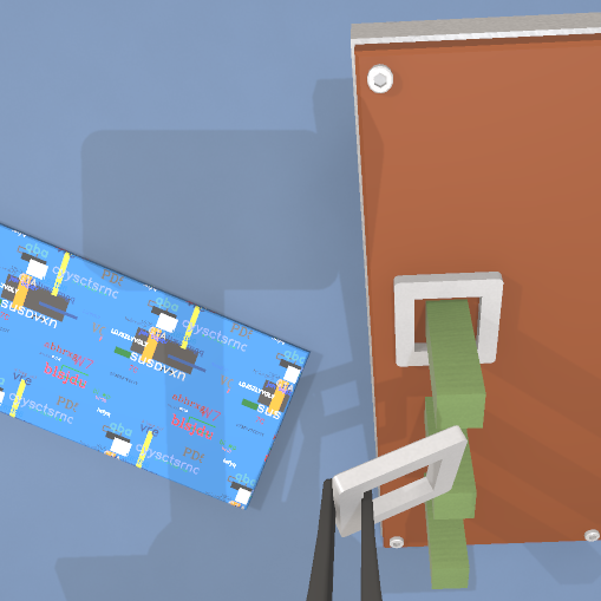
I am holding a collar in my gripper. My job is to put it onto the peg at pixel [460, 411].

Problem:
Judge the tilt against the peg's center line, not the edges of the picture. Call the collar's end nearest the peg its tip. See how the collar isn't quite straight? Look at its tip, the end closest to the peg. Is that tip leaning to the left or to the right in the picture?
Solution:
Left

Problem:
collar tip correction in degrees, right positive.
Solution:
22

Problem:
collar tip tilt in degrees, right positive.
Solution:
-22

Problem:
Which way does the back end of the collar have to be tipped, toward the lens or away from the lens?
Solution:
Toward the lens

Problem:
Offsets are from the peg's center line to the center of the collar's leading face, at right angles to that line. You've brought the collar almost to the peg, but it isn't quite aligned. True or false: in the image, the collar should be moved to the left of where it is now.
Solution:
False

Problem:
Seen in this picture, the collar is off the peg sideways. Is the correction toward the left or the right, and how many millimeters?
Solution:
Toward the right, 17.3 mm

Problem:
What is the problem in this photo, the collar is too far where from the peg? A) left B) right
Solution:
A
